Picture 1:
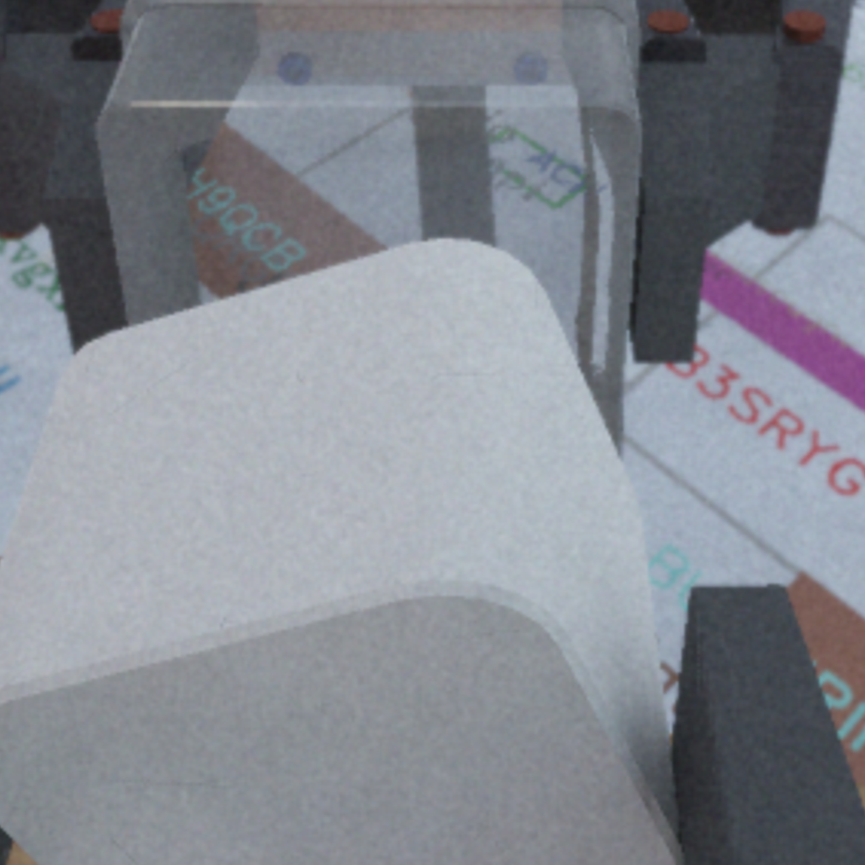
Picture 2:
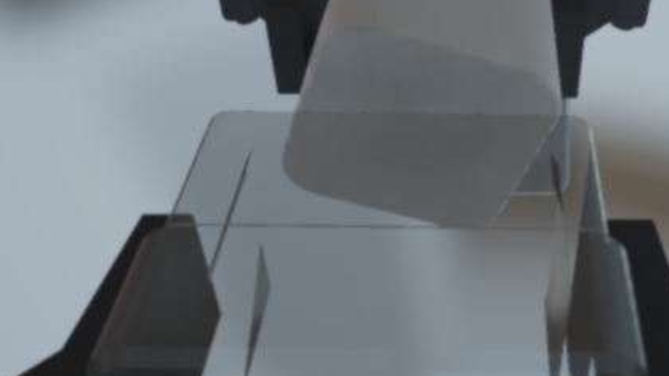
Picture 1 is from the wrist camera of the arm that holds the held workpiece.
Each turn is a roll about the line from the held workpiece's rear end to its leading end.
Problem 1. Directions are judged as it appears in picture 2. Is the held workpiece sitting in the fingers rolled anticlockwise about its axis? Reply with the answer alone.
no

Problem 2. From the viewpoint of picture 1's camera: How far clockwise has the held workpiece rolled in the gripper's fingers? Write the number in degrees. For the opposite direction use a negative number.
-20

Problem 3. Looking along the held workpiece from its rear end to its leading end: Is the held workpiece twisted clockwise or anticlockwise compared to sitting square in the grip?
anticlockwise

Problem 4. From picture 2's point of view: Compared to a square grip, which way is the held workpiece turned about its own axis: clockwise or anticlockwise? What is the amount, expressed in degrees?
clockwise, 20°
